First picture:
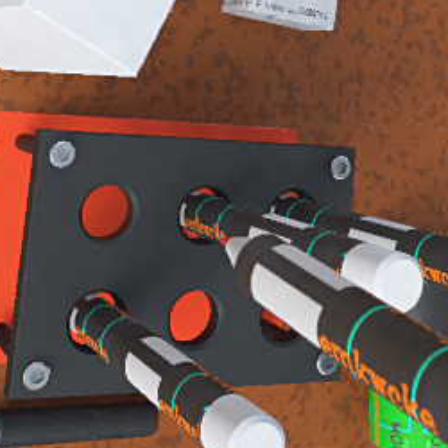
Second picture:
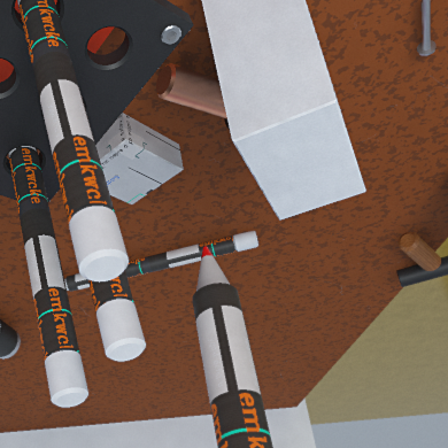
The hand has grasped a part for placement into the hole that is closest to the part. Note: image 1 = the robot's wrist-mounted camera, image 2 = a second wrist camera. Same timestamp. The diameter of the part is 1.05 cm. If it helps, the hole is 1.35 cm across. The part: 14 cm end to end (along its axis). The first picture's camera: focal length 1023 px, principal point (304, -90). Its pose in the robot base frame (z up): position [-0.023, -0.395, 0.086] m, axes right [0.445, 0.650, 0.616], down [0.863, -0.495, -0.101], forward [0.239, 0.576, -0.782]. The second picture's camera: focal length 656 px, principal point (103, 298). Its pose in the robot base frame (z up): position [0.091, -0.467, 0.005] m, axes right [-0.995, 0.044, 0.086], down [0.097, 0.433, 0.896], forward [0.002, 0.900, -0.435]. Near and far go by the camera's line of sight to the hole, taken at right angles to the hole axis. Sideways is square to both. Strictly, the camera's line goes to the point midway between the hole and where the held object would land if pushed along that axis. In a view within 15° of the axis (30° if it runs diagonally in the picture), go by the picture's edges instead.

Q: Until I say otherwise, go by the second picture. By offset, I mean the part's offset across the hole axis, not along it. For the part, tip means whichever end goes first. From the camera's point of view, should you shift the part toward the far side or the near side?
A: The near side
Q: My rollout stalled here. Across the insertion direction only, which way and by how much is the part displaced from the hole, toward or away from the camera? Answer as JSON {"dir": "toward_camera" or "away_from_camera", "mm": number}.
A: {"dir": "away_from_camera", "mm": 2}
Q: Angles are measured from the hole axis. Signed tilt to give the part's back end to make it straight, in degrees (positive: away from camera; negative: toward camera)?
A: +4°
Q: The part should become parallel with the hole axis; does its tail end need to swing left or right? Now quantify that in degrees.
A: right, 7°
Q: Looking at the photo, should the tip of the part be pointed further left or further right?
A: It should be pointed further left.
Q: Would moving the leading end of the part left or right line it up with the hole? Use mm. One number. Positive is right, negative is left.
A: -6
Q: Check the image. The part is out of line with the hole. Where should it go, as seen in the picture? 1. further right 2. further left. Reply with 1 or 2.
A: 2
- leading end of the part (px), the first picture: (224, 240)
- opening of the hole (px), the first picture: (109, 212)
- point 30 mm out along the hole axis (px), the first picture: (147, 229)
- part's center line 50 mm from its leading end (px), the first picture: (379, 344)
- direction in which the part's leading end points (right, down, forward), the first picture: [-0.49, -0.01, 0.87]
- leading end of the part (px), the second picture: (205, 247)
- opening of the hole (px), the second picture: (108, 48)
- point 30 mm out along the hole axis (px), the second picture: (130, 110)
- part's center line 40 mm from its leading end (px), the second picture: (234, 394)
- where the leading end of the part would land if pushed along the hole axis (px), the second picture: (129, 46)
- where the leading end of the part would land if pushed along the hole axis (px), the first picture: (97, 190)
